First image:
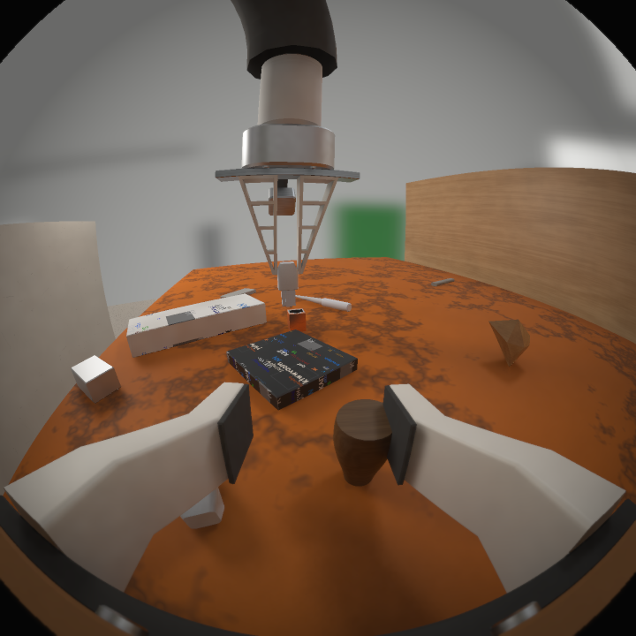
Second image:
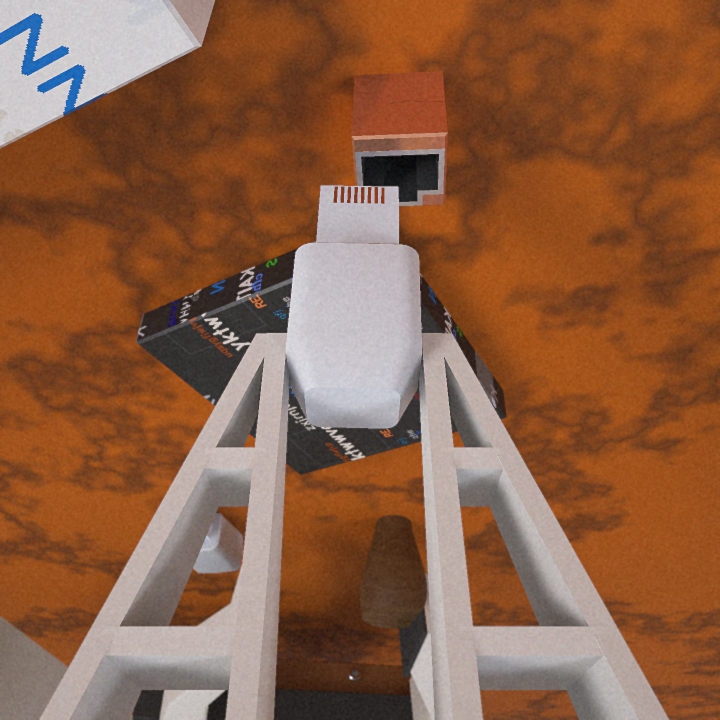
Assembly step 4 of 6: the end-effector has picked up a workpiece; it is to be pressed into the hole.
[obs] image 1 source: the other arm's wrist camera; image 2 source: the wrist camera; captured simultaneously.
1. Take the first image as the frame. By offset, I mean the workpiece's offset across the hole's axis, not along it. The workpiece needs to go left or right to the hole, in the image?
Right
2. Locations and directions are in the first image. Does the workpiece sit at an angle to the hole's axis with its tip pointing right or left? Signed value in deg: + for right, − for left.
0
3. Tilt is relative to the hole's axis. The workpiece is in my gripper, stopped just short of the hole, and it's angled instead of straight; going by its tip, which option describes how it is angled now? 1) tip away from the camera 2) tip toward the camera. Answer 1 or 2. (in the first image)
1
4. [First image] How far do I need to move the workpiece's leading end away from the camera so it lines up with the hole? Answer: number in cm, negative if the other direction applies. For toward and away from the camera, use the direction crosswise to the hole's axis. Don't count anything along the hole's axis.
0.11
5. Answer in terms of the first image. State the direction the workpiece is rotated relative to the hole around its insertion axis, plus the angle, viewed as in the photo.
clockwise, 4°
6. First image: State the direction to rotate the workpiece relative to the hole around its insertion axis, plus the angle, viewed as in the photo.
counterclockwise, 4°
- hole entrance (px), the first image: x=296, y=311
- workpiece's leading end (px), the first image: x=288, y=304
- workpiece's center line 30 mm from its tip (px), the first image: x=287, y=271
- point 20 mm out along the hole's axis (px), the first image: x=295, y=289
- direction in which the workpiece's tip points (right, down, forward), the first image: [0.01, 0.92, 0.39]
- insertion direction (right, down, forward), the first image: [0.01, 0.94, 0.35]
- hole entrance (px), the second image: x=400, y=173
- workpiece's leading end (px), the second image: x=359, y=201
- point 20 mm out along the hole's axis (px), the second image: x=401, y=262
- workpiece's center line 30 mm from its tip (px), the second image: x=354, y=360
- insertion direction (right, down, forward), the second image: [0.03, -0.78, 0.62]
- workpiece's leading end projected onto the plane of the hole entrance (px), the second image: x=360, y=175
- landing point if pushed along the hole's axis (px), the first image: x=289, y=311
